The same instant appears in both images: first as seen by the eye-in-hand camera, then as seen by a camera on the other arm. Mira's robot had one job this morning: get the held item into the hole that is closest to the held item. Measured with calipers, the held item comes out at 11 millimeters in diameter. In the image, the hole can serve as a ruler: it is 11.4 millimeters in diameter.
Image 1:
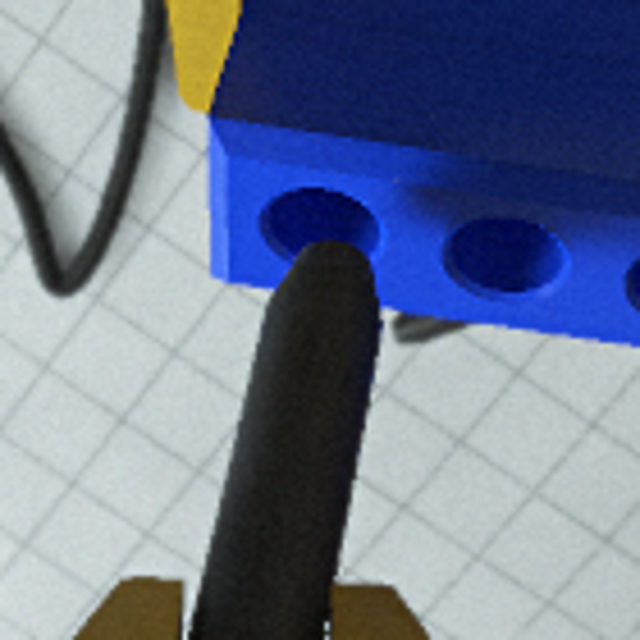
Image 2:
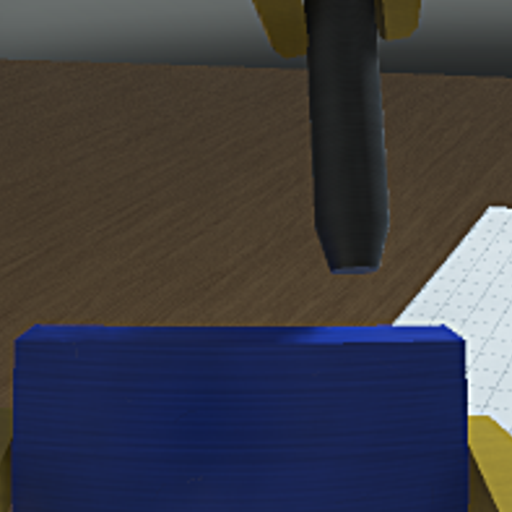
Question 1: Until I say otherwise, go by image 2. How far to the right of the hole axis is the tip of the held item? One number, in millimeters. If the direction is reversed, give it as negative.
-1.8
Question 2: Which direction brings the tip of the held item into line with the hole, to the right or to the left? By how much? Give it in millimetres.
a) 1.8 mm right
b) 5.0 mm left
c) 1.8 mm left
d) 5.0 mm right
a
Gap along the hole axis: 8.2 mm
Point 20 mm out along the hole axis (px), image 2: (365, 197)
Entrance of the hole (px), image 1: (322, 232)
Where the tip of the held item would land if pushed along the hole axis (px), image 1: (350, 200)
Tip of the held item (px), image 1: (335, 264)
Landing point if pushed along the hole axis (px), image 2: (355, 328)
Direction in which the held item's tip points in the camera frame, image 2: [0.02, 0.95, -0.30]
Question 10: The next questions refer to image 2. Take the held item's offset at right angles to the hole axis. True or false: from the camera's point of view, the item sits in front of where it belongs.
True
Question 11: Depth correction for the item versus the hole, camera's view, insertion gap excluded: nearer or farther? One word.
farther
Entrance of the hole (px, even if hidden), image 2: (368, 330)
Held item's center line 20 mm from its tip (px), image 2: (347, 137)
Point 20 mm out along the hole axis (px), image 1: (282, 392)
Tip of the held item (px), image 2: (354, 270)
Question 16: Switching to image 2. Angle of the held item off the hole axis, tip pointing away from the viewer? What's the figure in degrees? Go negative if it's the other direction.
-2
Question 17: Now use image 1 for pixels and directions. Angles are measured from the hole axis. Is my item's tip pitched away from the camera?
No.
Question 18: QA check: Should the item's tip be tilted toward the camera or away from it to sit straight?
The tip should be tilted 2° away from the camera.
